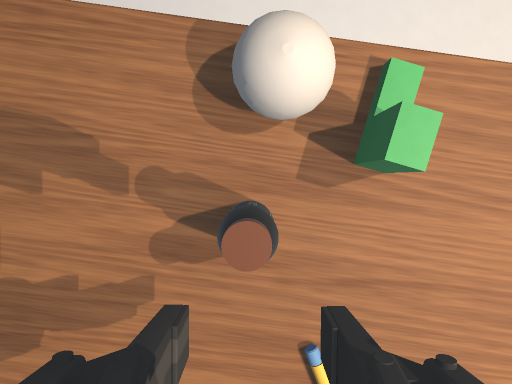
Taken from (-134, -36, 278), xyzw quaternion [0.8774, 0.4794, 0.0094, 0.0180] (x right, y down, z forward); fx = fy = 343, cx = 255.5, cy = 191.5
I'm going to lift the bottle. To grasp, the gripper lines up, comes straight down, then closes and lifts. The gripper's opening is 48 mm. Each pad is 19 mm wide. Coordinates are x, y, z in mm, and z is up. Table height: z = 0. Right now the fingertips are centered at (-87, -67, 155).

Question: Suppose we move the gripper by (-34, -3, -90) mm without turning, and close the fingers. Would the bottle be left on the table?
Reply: Yes.

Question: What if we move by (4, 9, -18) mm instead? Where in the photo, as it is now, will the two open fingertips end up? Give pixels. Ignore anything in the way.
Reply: (220, 308) and (335, 309)

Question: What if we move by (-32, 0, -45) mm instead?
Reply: (171, 236) and (268, 237)

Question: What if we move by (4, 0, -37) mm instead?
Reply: (208, 302) and (310, 303)

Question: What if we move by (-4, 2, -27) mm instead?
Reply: (201, 294) and (309, 295)
